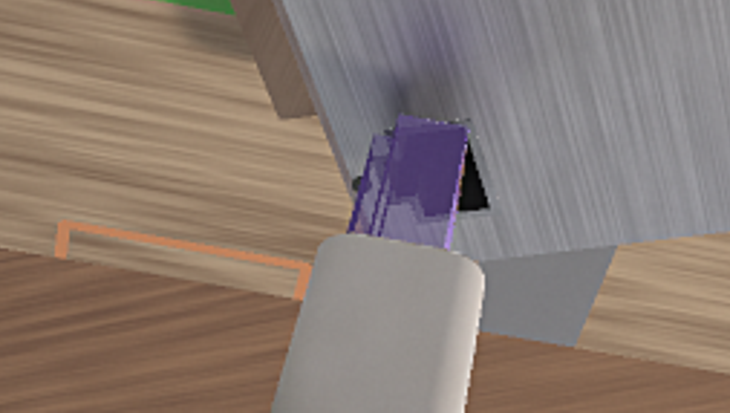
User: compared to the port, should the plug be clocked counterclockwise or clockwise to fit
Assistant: counterclockwise
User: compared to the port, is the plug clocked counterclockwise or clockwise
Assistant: clockwise
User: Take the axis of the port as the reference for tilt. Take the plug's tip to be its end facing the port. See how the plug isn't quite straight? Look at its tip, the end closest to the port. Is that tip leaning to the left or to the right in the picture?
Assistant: Right
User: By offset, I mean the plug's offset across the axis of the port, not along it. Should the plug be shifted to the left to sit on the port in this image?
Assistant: No
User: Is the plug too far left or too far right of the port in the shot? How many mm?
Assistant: Left, 2 mm
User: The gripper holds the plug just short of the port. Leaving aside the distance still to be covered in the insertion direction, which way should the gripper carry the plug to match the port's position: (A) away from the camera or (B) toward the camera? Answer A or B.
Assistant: A
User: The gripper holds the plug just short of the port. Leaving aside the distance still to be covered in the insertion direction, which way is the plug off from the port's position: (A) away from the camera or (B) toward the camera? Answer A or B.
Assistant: B
